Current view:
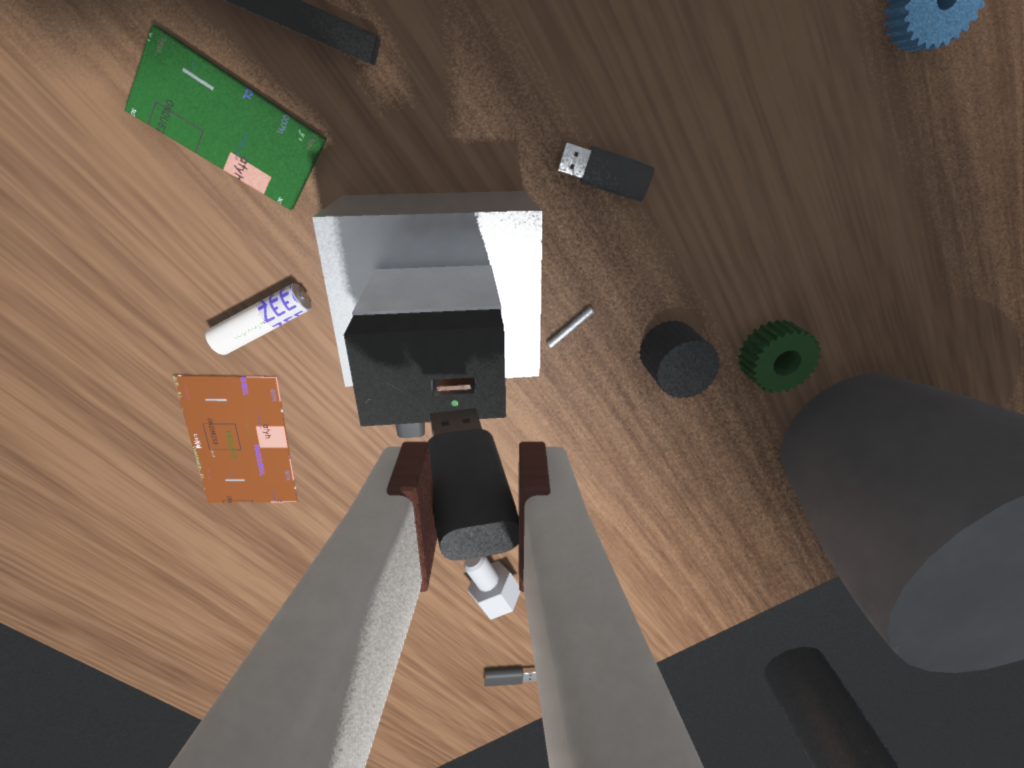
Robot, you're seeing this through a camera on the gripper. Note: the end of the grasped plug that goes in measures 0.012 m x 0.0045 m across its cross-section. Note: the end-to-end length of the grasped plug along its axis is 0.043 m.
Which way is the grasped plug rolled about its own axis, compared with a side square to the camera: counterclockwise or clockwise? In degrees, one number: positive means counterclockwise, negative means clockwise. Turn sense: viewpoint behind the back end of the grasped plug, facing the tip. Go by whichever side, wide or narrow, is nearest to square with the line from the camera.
-8
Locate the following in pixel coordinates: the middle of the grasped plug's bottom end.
(453, 417)
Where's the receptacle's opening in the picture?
(453, 386)
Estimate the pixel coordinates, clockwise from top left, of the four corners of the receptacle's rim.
(430, 379), (475, 377), (475, 393), (432, 395)
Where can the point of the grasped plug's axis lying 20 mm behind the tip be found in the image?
(464, 465)
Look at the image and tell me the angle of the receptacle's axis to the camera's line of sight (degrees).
29°
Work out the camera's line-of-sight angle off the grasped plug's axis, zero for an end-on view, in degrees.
34°
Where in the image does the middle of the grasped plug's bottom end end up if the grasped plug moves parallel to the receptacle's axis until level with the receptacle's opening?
(453, 386)
